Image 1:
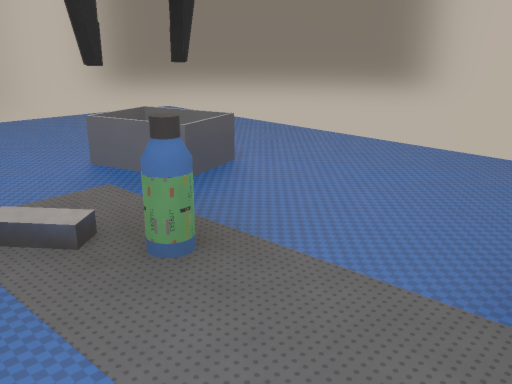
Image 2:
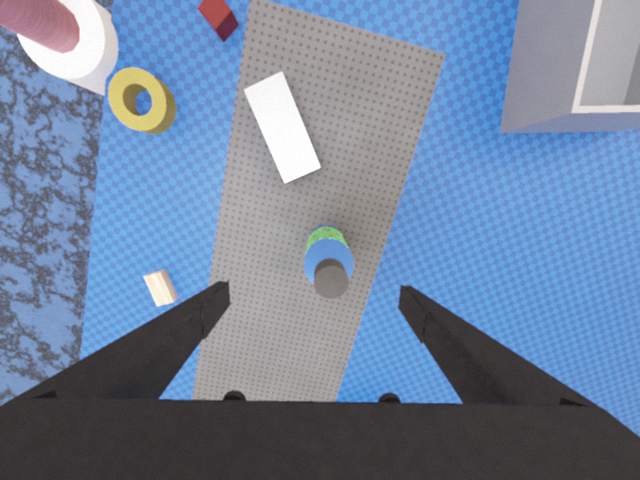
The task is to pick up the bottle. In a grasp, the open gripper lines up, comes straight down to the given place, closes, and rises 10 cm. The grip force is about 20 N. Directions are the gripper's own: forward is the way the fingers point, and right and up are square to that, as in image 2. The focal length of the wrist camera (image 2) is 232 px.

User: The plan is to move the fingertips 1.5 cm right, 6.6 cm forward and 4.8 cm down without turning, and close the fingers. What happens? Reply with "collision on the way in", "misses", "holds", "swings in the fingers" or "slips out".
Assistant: misses

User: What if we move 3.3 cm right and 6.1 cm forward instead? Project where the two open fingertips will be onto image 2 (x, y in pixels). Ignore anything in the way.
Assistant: (295, 261) and (413, 263)

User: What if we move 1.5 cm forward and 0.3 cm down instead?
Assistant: (239, 286) and (391, 289)

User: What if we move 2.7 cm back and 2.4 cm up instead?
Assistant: (203, 270) and (425, 275)

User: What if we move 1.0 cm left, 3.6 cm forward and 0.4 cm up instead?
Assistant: (233, 264) and (370, 267)

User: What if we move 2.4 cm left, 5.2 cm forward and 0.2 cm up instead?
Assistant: (223, 260) and (347, 262)

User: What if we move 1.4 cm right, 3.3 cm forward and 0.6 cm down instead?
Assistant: (265, 280) and (401, 283)

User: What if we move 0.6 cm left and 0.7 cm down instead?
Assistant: (220, 303) and (387, 307)

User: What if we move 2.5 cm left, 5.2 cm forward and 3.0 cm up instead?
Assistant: (219, 226) and (348, 229)
